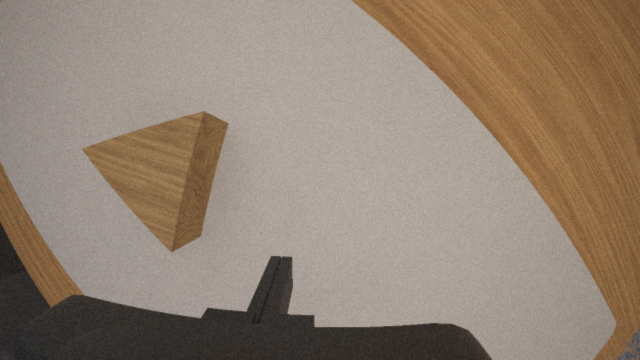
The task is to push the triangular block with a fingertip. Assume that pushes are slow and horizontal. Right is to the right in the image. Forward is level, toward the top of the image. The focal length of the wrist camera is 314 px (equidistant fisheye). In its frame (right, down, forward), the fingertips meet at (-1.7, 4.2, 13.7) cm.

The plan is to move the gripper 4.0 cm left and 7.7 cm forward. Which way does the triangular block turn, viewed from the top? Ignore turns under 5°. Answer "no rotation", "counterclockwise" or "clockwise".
counterclockwise

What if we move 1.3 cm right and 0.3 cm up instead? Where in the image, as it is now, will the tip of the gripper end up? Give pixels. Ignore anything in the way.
(310, 274)

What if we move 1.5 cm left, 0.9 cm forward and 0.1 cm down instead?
(248, 251)

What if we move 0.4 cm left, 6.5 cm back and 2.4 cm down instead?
(283, 359)

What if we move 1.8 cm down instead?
(286, 260)

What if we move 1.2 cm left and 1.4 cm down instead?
(261, 262)

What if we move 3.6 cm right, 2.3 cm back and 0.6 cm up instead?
(362, 322)
